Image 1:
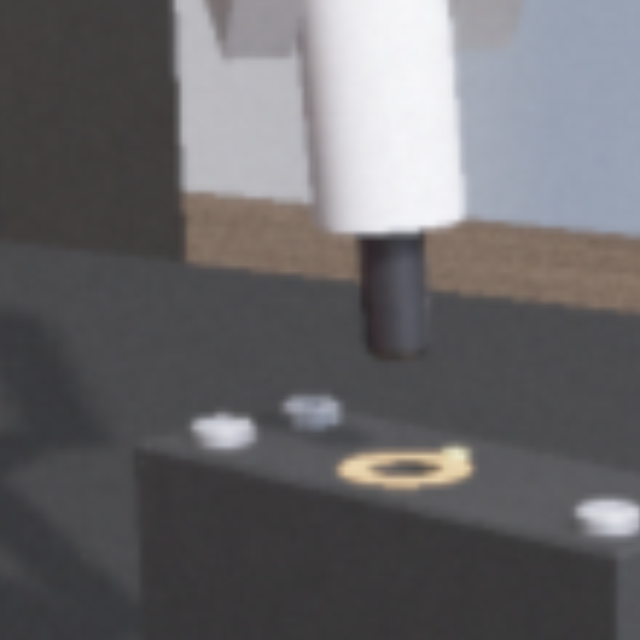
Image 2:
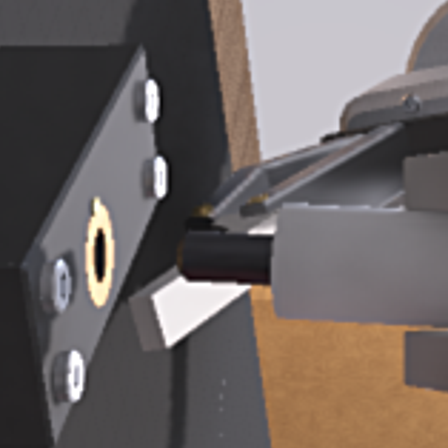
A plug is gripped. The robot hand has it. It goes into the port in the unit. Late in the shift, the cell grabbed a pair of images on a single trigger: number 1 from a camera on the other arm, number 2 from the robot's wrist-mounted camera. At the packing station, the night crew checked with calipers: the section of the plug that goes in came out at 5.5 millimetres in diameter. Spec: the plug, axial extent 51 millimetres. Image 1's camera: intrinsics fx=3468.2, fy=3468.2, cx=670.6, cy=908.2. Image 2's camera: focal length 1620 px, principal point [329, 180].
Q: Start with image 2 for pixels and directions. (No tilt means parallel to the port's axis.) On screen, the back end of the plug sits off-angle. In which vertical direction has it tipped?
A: Down
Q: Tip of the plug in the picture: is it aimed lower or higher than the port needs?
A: higher
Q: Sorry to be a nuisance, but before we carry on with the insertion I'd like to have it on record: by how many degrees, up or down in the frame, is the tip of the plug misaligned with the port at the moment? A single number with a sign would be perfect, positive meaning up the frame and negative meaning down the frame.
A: +3°
